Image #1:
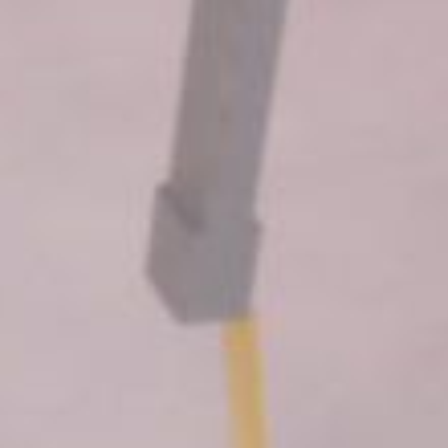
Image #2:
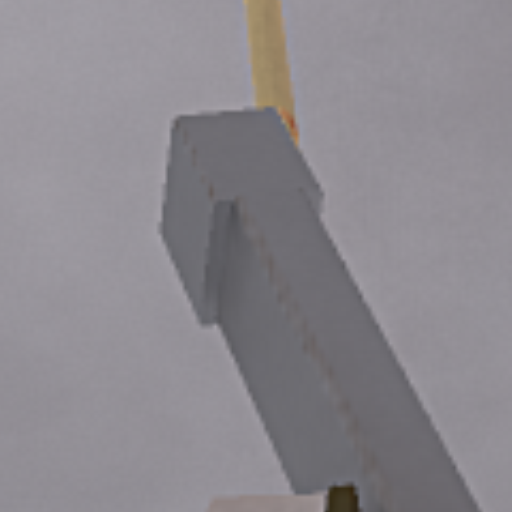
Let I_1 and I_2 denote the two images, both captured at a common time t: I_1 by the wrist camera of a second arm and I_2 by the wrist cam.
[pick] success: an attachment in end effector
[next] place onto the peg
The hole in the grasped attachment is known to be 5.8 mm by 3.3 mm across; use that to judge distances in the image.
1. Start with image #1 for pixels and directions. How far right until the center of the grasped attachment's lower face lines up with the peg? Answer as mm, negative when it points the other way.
+4.1

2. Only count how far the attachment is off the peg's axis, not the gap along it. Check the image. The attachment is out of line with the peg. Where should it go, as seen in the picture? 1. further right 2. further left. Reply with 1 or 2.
1

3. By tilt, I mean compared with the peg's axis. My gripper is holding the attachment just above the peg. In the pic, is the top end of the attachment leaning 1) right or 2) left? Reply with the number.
1

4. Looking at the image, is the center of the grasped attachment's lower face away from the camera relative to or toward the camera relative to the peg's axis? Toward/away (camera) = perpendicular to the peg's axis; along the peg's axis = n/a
toward

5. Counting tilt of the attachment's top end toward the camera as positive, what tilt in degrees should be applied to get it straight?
7°

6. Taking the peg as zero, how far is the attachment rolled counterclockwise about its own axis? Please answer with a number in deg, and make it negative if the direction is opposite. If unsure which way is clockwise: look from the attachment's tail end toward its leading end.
-15

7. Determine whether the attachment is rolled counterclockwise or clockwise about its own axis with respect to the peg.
clockwise
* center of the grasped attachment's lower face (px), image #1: (195, 297)
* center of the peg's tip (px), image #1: (236, 306)
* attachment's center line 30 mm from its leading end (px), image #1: (236, 19)
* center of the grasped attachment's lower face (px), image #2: (217, 169)
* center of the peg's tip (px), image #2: (278, 139)
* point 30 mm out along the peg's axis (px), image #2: (314, 443)
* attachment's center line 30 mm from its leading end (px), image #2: (359, 456)
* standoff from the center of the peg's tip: 3.1 mm
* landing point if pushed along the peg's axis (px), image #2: (215, 143)
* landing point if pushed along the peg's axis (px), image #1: (197, 321)

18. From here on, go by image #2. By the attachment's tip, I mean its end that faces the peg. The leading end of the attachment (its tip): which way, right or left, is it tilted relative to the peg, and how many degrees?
Left, 14°

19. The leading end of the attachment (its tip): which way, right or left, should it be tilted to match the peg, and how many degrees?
Right, 14°
